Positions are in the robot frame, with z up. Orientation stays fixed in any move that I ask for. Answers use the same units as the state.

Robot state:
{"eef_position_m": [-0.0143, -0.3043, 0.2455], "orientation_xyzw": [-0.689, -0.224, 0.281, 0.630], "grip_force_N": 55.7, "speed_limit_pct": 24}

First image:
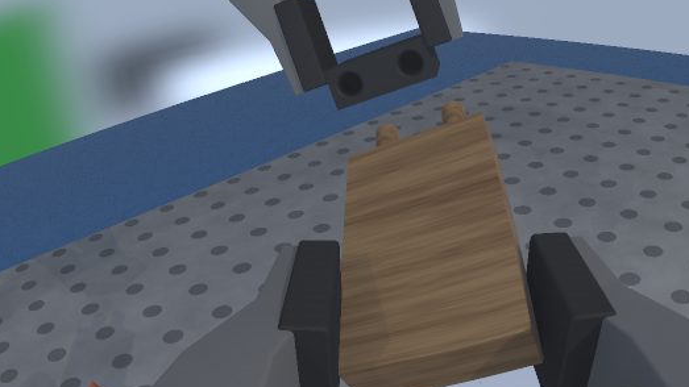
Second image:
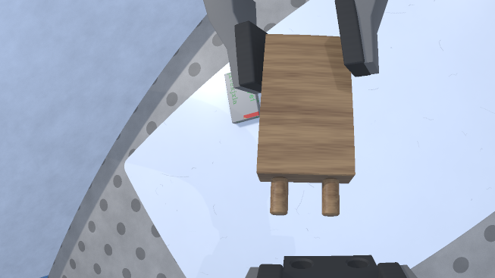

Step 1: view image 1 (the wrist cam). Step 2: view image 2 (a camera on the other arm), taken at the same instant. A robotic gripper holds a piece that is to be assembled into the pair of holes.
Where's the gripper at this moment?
[-0.0143, -0.3043, 0.2455]
